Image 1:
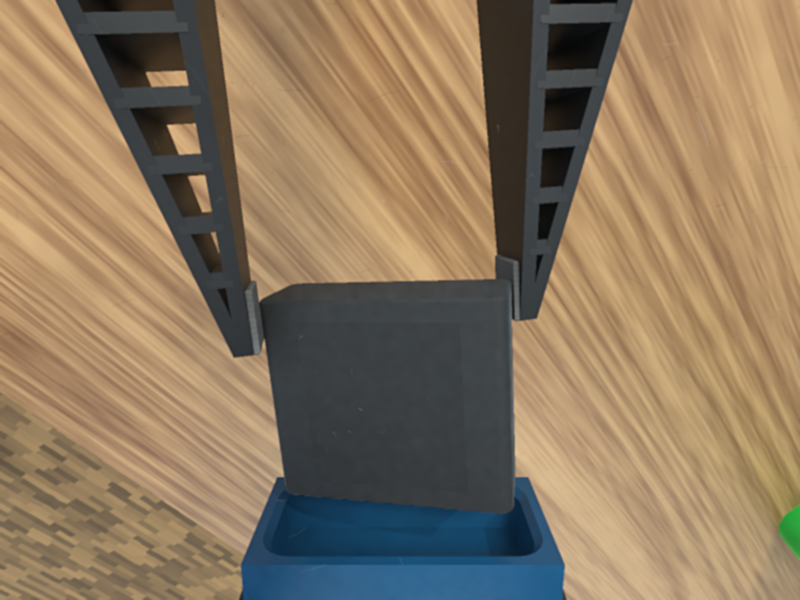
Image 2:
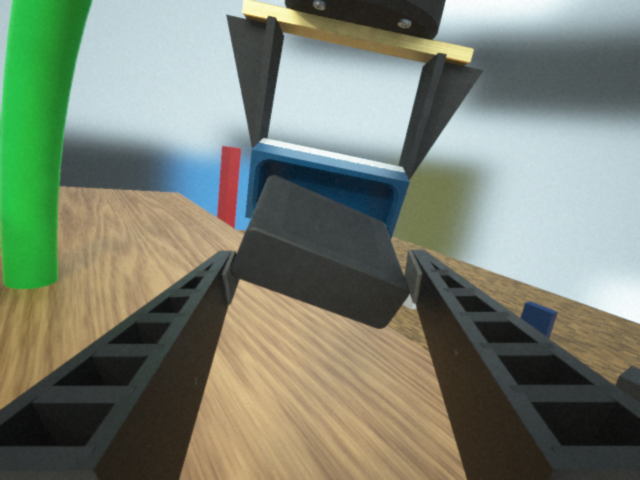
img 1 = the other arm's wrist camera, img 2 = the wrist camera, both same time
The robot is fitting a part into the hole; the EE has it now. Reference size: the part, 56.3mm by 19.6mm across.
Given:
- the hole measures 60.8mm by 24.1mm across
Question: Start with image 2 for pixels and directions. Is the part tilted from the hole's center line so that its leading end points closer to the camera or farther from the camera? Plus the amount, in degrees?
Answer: 0°
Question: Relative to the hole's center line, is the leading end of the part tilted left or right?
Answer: Left
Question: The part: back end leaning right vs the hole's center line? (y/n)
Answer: Yes
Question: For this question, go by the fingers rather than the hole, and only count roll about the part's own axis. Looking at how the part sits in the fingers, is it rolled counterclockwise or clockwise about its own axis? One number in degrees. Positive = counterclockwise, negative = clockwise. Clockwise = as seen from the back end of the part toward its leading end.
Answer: -25
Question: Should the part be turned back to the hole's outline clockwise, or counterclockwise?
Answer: counterclockwise
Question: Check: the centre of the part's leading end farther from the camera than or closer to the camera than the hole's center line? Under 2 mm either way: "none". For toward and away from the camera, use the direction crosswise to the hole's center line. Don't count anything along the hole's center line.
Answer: Farther
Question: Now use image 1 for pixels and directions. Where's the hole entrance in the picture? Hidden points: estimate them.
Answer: (402, 515)
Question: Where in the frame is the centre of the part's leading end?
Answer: (400, 481)
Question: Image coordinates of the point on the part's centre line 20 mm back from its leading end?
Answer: (394, 408)
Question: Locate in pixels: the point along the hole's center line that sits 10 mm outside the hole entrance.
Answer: (402, 478)
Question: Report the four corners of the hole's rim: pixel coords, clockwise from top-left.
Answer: (289, 485), (516, 485), (540, 550), (265, 550)
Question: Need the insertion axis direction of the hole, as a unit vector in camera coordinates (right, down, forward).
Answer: [0.00, 0.97, 0.24]
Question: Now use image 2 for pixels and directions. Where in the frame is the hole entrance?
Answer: (323, 200)
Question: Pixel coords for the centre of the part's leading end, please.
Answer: (321, 217)
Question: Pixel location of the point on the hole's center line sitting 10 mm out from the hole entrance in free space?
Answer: (322, 209)
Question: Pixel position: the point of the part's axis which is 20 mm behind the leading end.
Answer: (321, 239)
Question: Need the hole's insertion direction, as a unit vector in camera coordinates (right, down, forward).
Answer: [0.07, -0.46, 0.88]
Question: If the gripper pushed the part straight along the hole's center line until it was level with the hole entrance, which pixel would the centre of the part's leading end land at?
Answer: (322, 212)
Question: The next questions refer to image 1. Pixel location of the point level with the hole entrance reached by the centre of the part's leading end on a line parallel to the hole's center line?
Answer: (401, 500)
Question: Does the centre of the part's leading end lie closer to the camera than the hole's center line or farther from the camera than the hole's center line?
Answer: Farther
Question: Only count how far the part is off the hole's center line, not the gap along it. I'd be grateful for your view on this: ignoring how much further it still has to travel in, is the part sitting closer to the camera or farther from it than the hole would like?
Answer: farther
